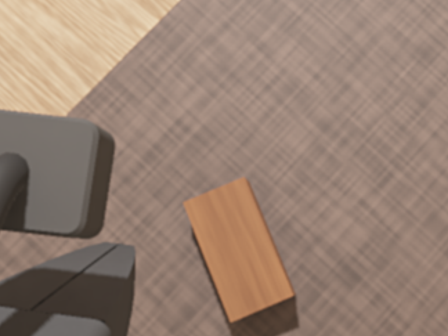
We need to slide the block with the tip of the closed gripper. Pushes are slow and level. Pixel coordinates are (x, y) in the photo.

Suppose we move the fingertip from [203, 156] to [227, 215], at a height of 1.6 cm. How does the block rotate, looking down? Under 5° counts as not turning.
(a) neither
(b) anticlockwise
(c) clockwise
a
